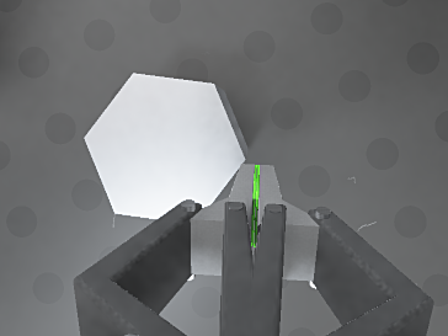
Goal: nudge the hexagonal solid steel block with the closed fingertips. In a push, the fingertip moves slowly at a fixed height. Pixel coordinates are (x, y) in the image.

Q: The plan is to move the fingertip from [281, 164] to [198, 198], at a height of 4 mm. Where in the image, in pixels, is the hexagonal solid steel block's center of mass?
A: [176, 144]

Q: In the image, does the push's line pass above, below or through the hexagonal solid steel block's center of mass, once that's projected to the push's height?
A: Below it

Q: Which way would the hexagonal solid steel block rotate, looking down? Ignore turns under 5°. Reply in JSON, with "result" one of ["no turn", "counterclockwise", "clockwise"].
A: {"result": "clockwise"}
